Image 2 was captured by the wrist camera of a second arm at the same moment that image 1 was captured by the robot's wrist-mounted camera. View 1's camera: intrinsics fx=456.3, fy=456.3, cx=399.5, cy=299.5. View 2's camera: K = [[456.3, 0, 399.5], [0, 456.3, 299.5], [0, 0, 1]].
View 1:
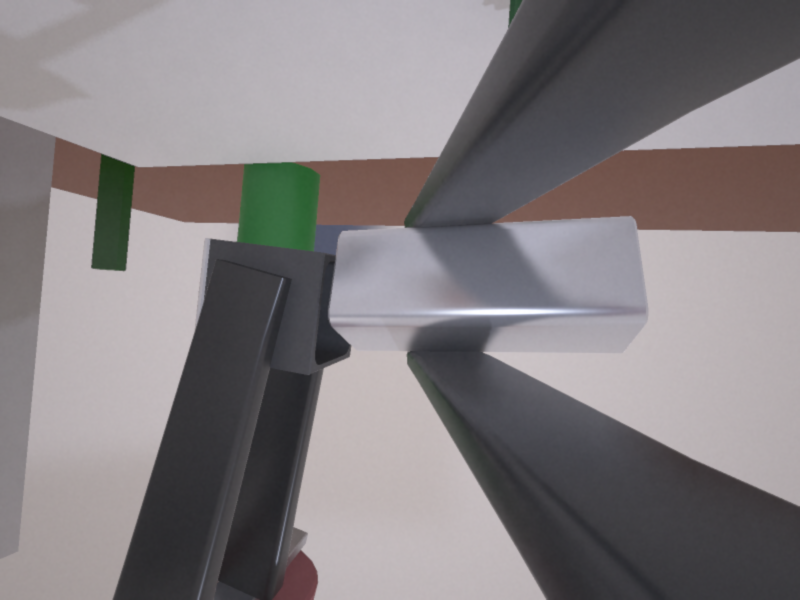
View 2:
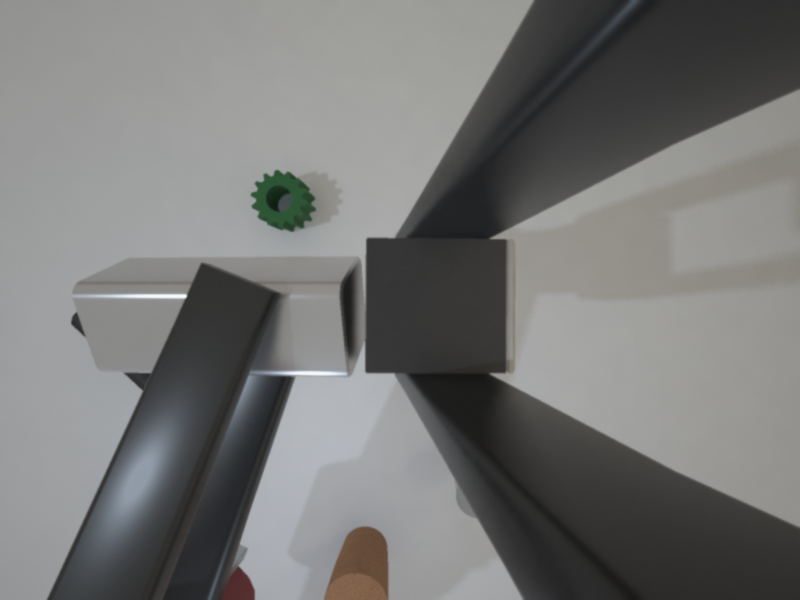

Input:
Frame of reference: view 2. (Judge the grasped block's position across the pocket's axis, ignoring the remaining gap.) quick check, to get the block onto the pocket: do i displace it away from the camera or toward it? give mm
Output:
toward the camera, 5.8 mm
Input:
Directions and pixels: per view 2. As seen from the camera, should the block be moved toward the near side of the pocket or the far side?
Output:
near
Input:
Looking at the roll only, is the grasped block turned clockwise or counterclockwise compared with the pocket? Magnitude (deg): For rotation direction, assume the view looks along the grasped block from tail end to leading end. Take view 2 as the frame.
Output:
clockwise, 24 degrees
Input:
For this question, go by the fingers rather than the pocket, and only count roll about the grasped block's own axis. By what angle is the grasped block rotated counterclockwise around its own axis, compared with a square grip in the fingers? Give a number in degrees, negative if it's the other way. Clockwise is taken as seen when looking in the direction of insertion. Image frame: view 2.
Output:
-24
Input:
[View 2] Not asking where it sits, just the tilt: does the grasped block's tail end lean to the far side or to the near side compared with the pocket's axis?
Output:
far side
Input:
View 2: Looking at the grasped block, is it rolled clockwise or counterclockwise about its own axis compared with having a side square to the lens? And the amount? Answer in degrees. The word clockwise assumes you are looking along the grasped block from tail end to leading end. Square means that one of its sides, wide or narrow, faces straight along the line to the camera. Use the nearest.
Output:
clockwise, 25 degrees
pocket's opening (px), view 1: (339, 311)
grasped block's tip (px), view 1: (349, 293)
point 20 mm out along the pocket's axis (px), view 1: (406, 321)
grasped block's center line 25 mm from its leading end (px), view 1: (438, 291)
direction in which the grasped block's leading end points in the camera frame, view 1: [-0.97, 0.01, 0.22]
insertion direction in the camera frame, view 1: [-0.97, -0.14, 0.22]
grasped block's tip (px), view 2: (356, 314)
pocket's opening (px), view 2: (367, 305)
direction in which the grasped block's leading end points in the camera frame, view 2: [0.99, 0.00, -0.11]
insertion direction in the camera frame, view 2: [1.00, 0.01, 0.04]
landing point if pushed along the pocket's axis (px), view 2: (367, 314)
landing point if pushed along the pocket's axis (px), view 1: (338, 291)
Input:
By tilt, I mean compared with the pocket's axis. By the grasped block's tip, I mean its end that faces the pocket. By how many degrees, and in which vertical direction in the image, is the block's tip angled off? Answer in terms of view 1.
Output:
9° down
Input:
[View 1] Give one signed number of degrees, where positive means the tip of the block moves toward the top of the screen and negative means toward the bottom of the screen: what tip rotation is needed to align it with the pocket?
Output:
9
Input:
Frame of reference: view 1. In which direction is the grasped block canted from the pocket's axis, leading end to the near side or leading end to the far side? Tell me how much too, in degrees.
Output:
far side, 1 degree
